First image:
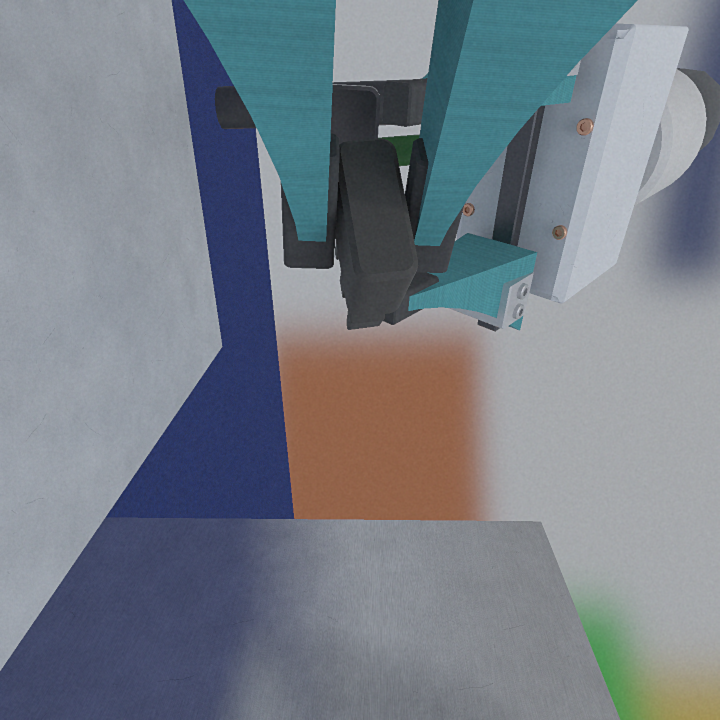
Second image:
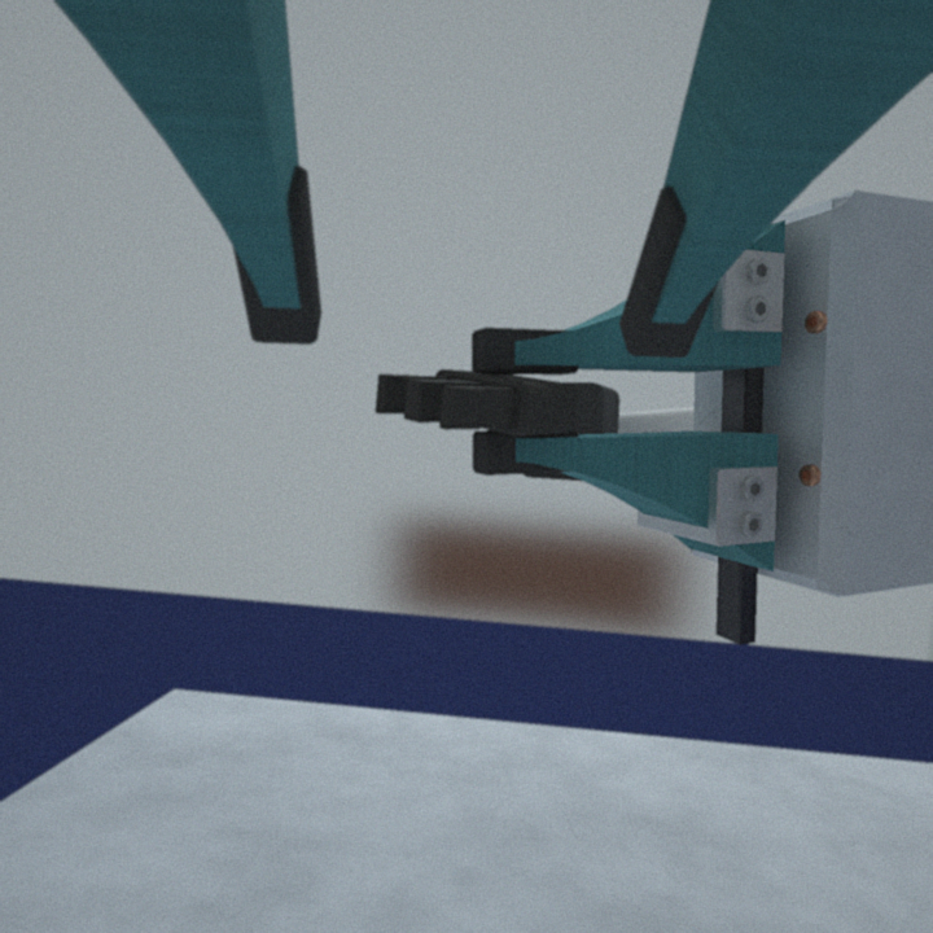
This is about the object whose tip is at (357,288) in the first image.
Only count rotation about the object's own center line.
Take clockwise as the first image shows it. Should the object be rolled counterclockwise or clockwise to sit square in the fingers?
clockwise

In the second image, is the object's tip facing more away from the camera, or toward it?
toward

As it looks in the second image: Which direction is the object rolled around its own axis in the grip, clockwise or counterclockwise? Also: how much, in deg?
9 degrees clockwise

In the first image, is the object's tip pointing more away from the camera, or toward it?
away
